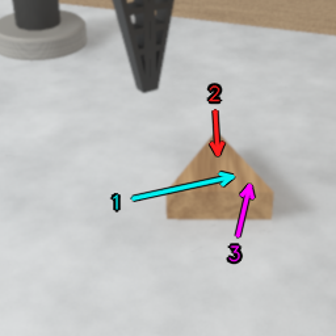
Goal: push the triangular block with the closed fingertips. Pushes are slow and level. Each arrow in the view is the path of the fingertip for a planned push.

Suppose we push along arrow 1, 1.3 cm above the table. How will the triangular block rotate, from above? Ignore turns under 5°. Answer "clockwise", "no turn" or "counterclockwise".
counterclockwise
